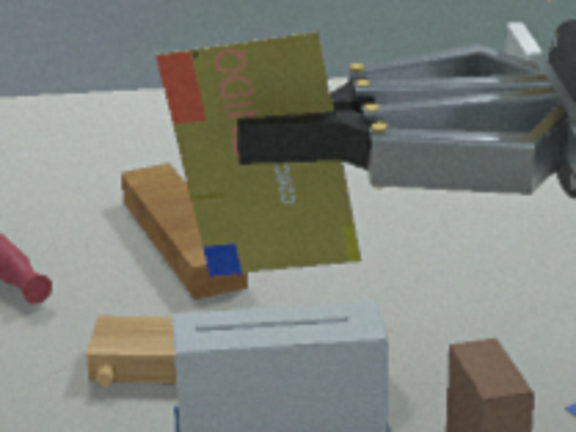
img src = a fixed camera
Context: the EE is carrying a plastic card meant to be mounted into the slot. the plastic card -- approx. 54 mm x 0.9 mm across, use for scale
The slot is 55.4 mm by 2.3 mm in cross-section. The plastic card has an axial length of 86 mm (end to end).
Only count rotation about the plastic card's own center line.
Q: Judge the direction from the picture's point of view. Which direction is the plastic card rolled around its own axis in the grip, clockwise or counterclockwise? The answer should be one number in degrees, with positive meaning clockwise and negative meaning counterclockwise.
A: 13

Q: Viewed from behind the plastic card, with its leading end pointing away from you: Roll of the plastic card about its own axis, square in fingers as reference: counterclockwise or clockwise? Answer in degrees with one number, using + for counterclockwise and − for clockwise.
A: -13
